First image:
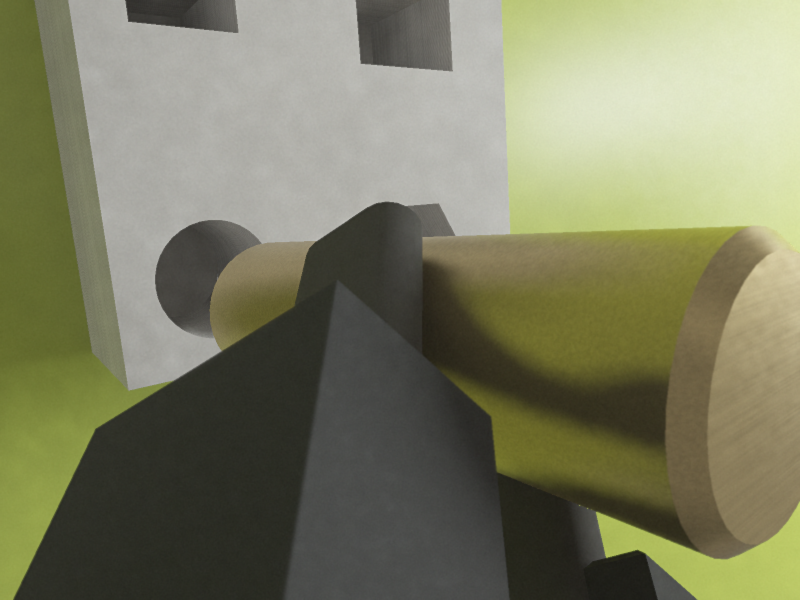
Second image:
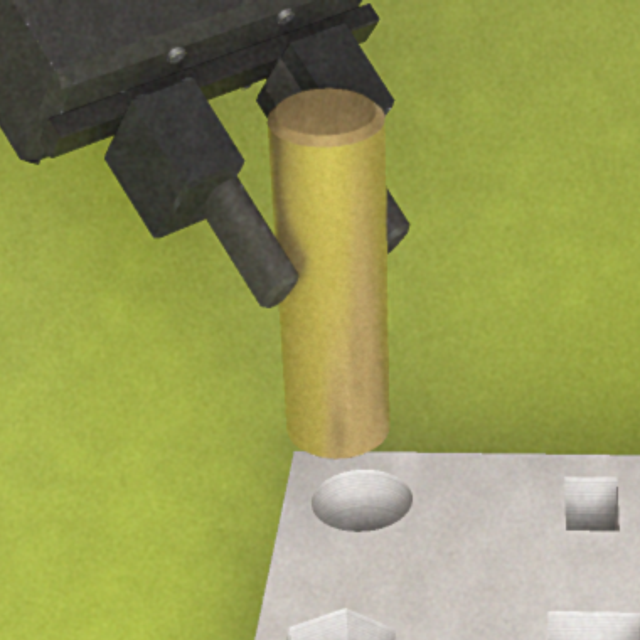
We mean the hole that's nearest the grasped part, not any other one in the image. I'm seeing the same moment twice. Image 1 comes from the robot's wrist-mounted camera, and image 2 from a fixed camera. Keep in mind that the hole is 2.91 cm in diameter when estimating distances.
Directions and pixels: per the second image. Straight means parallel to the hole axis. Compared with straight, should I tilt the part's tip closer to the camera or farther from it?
Closer to the camera.

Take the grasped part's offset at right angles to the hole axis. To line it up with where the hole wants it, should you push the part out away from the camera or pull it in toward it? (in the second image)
Push out

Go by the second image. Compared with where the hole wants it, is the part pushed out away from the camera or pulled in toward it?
Pulled in

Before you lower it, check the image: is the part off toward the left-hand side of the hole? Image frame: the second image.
Yes

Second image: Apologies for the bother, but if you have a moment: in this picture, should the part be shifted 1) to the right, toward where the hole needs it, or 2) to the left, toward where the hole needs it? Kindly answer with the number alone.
1

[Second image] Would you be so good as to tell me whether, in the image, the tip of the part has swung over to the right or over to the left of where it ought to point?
It has swung 1.5° over to the left.

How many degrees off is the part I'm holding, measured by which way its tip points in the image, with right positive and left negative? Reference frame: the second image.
-1.5°

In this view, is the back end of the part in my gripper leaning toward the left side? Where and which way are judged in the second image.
No
